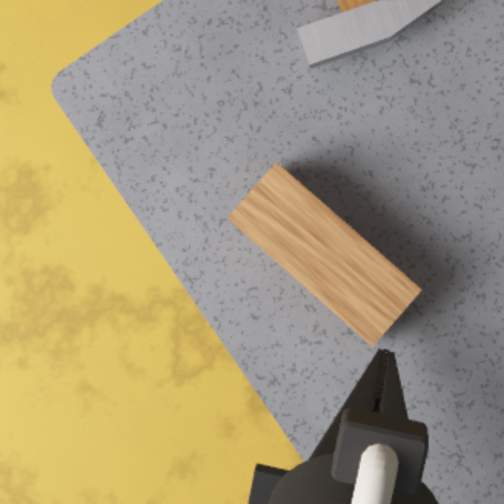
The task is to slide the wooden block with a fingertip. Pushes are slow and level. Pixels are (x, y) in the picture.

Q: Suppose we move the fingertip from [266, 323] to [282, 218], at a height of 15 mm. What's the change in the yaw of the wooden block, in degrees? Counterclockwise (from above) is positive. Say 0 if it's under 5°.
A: -24
